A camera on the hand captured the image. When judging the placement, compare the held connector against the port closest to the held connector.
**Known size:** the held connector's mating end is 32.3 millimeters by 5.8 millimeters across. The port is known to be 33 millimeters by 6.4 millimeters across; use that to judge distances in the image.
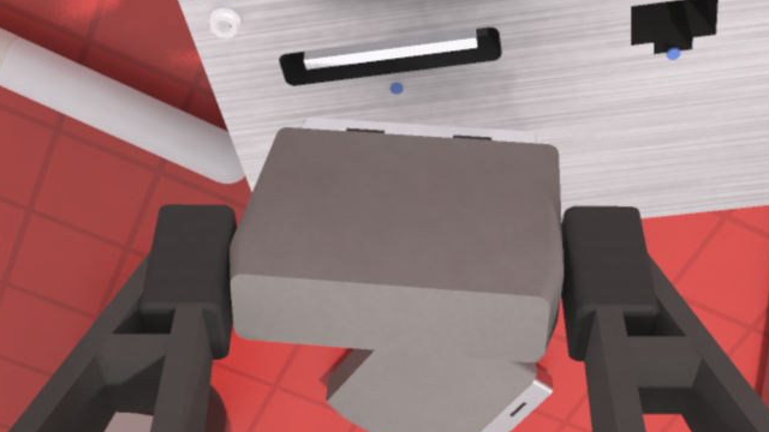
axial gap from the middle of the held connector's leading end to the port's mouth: 19 mm
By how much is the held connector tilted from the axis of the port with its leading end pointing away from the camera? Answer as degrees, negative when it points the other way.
15
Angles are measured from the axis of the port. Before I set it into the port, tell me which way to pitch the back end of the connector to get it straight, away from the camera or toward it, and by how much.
Away from the camera by 15°
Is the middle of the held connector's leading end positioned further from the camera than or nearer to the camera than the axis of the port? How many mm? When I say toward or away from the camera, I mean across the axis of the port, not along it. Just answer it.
1 mm nearer
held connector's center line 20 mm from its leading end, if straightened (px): (421, 253)
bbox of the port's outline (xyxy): [276, 25, 502, 87]
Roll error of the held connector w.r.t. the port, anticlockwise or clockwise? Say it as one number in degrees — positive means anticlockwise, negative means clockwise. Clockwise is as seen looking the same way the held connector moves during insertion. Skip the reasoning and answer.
-10
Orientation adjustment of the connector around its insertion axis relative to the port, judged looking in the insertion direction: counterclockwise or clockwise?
counterclockwise
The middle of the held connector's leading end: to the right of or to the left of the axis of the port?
right
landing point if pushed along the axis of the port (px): (418, 54)
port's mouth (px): (389, 57)
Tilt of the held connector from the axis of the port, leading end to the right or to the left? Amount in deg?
6° right
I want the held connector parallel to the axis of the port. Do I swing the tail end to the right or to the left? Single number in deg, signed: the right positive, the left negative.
6
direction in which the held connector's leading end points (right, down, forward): [0.11, -0.54, 0.84]
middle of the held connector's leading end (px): (420, 142)
